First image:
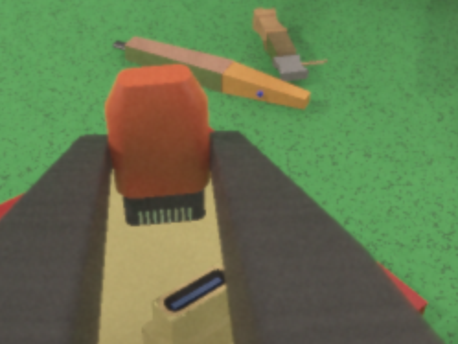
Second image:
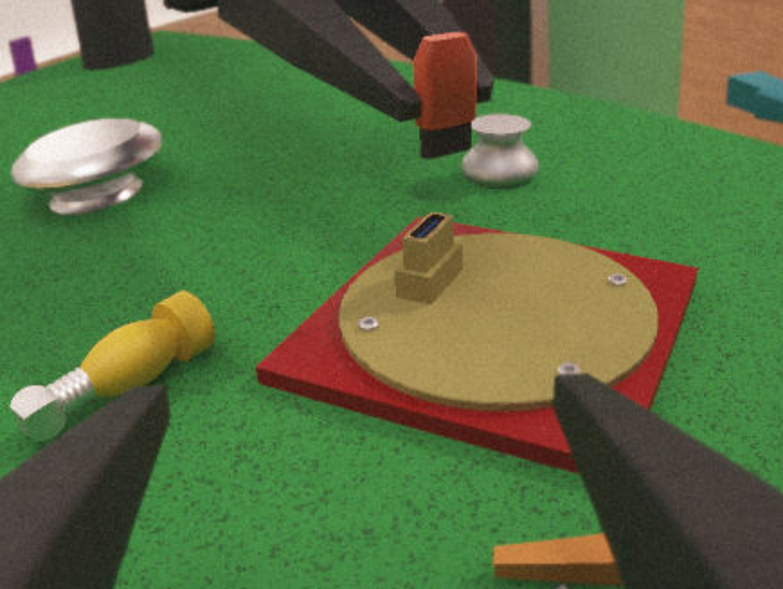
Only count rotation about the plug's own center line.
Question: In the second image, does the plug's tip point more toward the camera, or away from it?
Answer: away
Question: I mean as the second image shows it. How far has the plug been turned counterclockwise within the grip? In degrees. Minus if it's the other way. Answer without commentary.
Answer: 3
